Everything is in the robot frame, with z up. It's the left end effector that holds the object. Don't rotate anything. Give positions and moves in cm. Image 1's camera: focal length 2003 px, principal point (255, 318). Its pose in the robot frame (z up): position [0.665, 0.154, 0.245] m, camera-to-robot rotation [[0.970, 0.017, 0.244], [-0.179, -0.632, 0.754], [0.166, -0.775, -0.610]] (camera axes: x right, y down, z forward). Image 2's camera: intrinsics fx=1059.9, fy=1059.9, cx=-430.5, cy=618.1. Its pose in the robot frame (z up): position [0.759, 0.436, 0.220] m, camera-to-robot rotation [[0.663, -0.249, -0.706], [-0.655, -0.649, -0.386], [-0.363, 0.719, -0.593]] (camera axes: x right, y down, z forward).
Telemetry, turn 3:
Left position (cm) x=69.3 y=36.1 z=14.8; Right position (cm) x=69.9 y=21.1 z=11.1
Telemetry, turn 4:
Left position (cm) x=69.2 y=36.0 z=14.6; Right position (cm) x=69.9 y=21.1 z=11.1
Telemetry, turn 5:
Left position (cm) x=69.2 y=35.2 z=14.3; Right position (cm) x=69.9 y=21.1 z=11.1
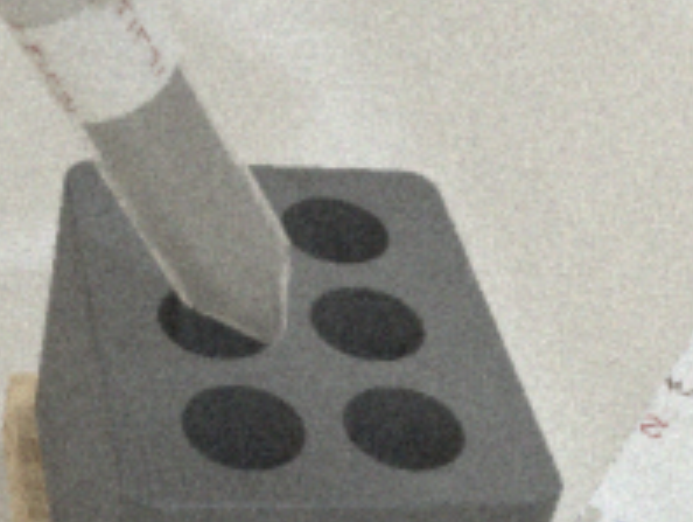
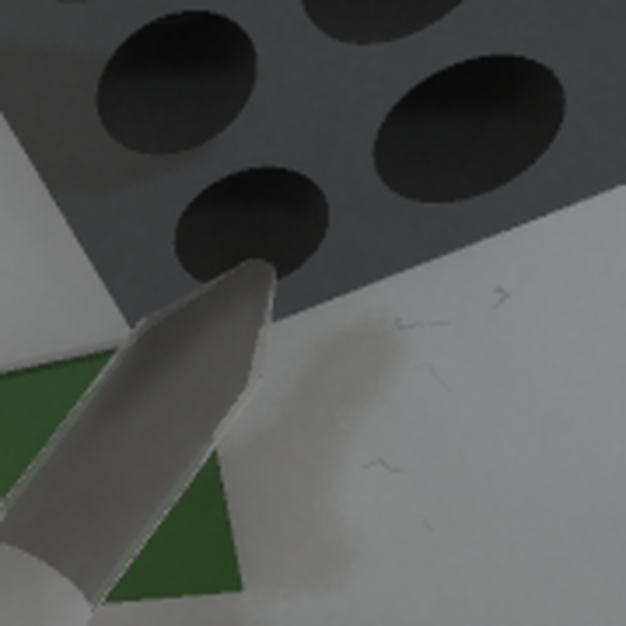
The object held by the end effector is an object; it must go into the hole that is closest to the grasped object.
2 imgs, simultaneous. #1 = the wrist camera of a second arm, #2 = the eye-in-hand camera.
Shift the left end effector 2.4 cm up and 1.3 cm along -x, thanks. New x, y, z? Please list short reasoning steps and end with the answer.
Now at x=69.2 y=35.2 z=14.3
Move by x=-1.3 y=0.0 z=2.4
x: 69.2 - 1.3 = 67.9
y: 35.2 + 0.0 = 35.2
z: 14.3 + 2.4 = 16.7
Answer: x=67.9 y=35.2 z=16.7
